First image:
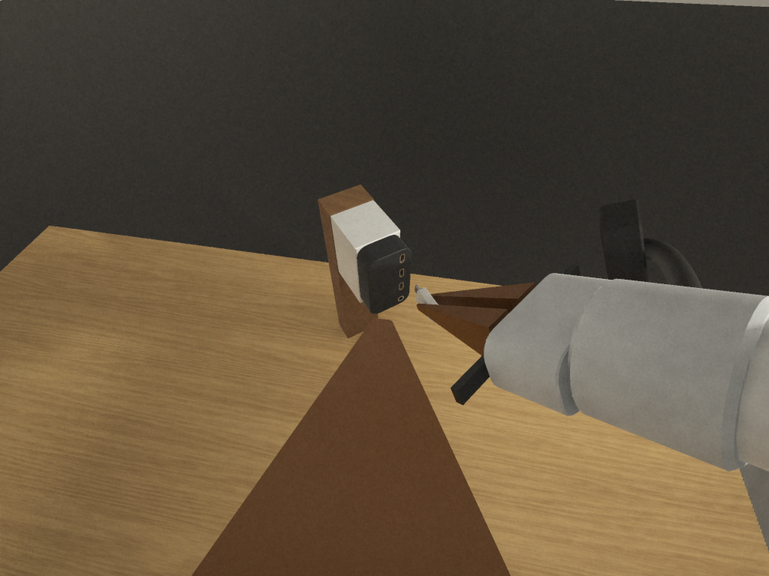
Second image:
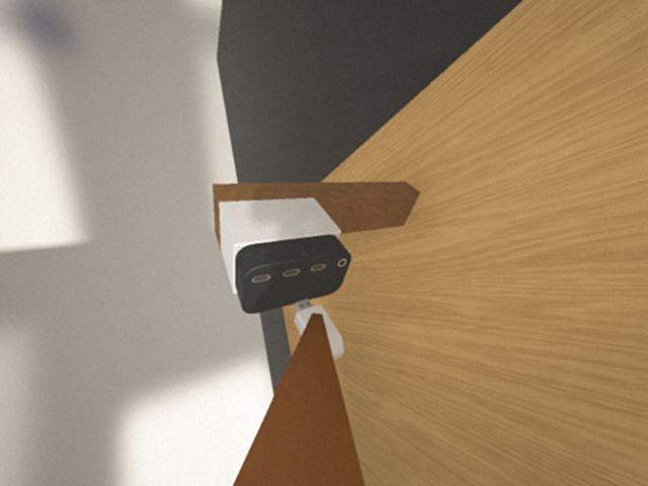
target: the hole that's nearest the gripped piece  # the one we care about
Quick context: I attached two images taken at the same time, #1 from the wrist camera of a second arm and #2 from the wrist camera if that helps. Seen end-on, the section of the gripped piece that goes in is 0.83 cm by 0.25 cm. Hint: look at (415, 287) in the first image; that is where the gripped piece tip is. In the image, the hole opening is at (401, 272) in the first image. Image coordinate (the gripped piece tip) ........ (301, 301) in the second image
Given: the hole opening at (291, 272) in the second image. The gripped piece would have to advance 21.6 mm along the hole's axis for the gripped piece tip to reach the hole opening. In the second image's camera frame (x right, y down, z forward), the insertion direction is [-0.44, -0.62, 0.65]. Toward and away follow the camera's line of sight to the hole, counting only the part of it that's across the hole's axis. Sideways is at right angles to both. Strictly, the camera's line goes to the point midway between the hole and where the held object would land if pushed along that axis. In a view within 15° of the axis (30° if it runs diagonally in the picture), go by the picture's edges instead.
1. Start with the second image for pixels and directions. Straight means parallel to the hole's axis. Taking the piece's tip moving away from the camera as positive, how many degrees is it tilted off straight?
-3°
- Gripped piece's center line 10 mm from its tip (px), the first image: (422, 296)
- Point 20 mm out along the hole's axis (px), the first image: (414, 288)
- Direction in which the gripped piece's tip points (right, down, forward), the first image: [-0.48, -0.72, 0.51]
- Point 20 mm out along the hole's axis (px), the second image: (304, 298)
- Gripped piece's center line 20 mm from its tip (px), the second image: (319, 333)
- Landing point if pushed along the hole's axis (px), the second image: (287, 273)
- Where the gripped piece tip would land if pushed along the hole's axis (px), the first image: (402, 270)
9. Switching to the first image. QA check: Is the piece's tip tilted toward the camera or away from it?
The tip is tilted 3° toward the camera.
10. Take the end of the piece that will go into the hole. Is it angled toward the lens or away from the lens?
Toward the lens
